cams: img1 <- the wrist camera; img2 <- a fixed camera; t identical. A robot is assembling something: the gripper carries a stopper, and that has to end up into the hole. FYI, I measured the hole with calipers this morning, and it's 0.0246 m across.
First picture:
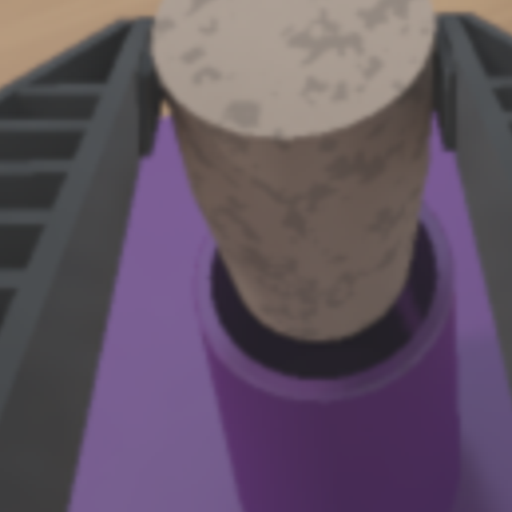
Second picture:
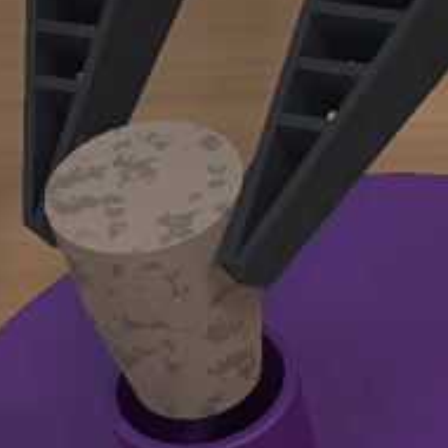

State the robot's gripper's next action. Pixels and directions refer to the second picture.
It's lined up and straight, so guide it straight in.
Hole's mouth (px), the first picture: (322, 268)
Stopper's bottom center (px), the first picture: (321, 256)
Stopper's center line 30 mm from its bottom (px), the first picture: (296, 58)
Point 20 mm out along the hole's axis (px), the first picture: (307, 145)
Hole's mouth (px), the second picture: (200, 380)
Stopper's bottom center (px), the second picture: (197, 370)
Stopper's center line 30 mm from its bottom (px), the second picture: (152, 212)
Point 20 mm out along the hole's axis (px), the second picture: (171, 280)
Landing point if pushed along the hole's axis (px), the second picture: (200, 380)
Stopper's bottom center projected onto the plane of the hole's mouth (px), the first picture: (322, 268)
